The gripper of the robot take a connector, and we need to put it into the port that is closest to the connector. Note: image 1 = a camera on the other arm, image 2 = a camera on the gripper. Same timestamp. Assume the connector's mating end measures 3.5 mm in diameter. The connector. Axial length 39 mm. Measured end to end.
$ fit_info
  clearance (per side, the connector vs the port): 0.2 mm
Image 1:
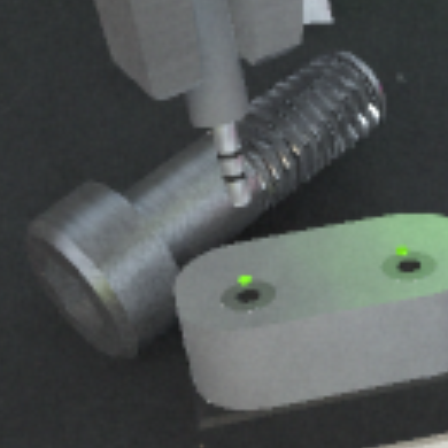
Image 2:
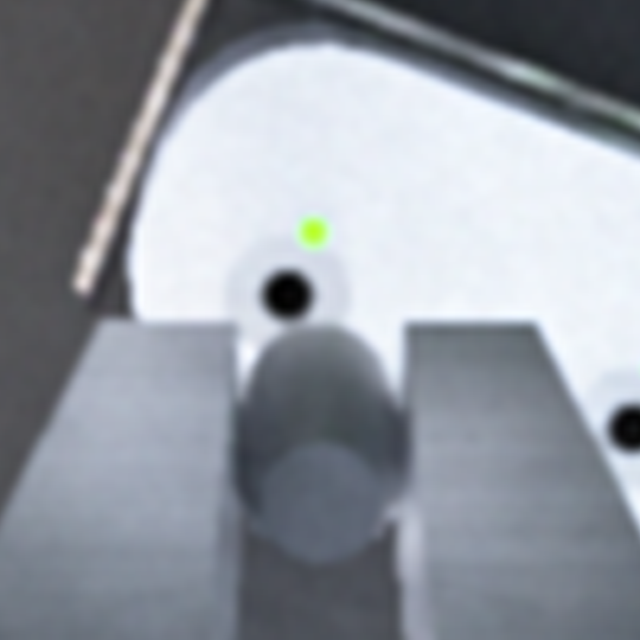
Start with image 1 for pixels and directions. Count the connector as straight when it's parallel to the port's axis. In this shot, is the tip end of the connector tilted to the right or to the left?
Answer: It's tilted to the right.

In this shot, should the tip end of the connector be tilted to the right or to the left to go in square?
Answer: It should be tilted to the left.

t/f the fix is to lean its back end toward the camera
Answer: true

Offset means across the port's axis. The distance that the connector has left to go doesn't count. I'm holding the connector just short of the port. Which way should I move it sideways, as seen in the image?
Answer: Left.
